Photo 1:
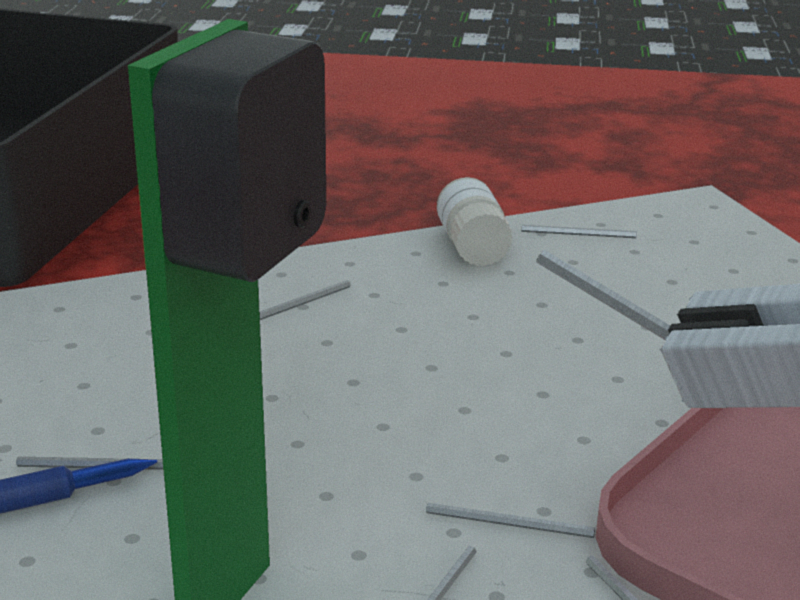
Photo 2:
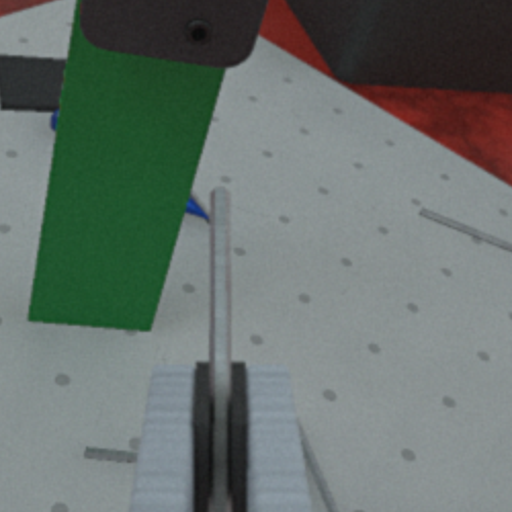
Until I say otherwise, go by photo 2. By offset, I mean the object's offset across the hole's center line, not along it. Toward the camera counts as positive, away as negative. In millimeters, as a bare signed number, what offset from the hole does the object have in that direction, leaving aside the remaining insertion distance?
3.2

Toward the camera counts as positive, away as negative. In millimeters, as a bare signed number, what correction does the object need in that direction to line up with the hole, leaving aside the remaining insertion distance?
-3.2

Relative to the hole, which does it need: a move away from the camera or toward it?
away

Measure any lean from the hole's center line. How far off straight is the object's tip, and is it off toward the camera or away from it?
20°, toward the camera

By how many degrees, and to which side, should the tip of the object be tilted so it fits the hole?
8° to the left

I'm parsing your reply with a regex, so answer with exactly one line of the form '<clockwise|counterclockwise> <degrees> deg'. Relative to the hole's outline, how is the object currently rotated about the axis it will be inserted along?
counterclockwise 15 deg

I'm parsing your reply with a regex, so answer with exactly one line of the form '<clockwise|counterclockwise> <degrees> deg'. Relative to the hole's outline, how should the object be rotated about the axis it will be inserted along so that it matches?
clockwise 15 deg

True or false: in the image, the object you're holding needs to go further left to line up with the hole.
False

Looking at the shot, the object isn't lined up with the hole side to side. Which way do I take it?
Right
